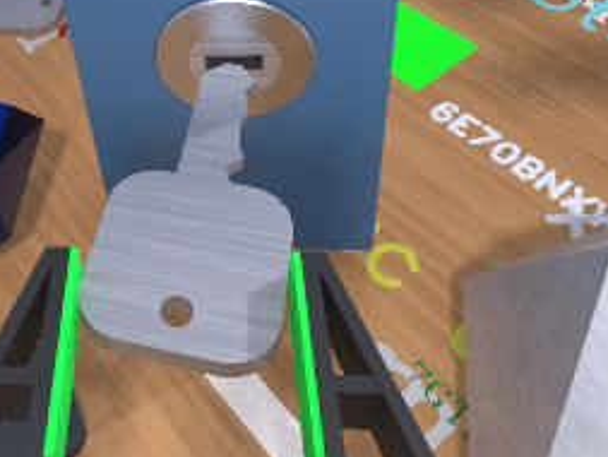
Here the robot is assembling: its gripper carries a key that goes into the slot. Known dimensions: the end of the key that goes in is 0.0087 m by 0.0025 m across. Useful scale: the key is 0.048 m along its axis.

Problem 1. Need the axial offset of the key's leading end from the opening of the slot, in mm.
2.0
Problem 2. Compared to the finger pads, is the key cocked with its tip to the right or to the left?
Right
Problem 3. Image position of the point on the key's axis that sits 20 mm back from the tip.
(210, 169)
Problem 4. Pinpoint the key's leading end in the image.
(233, 70)
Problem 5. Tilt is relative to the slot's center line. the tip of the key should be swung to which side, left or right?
left
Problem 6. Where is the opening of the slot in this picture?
(233, 62)
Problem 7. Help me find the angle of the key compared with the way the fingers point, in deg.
12
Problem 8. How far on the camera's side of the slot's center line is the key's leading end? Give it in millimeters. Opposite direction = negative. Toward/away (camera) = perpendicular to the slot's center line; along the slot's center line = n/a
0.3
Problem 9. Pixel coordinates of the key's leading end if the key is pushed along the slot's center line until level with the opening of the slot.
(233, 61)
